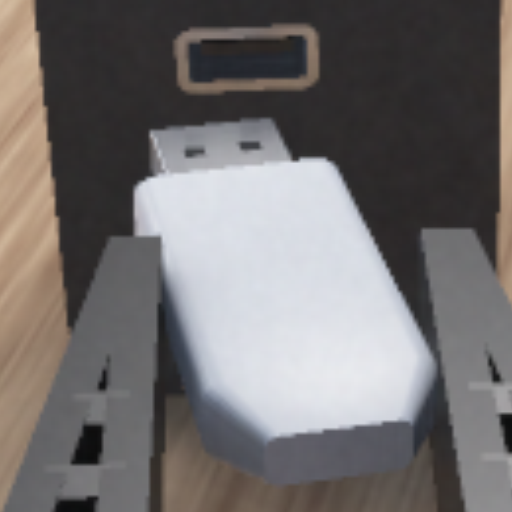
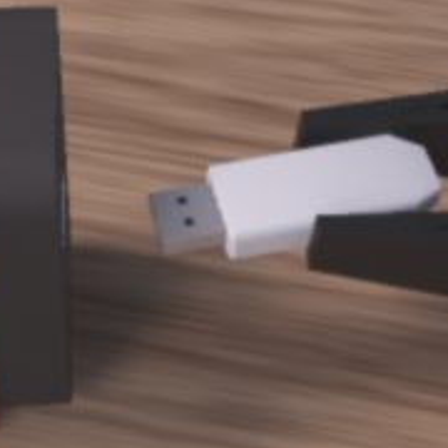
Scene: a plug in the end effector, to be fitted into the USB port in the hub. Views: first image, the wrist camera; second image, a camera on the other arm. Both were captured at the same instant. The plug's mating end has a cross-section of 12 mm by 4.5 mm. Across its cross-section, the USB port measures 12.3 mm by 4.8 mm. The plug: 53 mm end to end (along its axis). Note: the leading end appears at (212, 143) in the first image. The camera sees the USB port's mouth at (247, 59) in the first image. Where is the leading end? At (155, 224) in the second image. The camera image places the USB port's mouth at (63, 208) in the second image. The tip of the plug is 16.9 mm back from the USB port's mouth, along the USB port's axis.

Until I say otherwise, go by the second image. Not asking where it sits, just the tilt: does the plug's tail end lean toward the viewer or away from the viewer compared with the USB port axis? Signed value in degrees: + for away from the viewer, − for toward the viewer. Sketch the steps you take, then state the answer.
If it were straight, the plug would be seen about 92° from end-on
It's seen about 98° from end-on
Its tail end leans 98 - 92 = 6° away from the viewer, so its leading end points toward the viewer
Final answer: 6
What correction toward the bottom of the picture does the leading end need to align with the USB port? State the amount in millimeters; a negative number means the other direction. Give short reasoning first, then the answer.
Leading end at (155, 224), USB port at (63, 208)
Gap along the axis ≈ 16.9 mm
Pushed straight in, it lands at (63, 226)
Its miss has a component of 18.2 px toward the bottom of the picture
Scale that way ≈ 5.44 px/mm
Offset = 18.2 / 5.44 = 3.3 mm
Final answer: -3.3
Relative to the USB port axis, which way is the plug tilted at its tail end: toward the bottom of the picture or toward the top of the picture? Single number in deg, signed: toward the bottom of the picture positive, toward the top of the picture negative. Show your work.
Leading end at (155, 224)
50 mm back along its center line: (414, 177)
If it were straight, that would be at (425, 218)
The difference has a component of 41.2 px toward the top of the picture
At about 5.37 px/mm, that's 41.2 / 5.37 = 7.7 mm
Its tail end leans asin(7.7 / 50) = 9° that way, so its leading end points toward the bottom of the picture
Final answer: -9
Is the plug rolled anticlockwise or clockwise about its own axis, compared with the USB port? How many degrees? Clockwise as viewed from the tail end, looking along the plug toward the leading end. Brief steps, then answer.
Across its leading end, its midline runs from (148, 200) to (162, 249)
Matched to the USB port, that would run from (148, 199) to (162, 249)
So it's rolled about 2° clockwise
Final answer: clockwise, 2°
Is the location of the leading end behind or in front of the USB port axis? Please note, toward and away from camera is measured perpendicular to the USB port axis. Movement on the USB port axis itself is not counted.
in front
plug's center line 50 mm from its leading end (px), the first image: (330, 429)
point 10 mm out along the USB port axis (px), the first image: (248, 102)
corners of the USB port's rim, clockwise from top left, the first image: (186, 40), (306, 35), (307, 77), (189, 82)
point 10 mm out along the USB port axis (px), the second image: (117, 207)
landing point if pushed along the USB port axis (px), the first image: (213, 68)
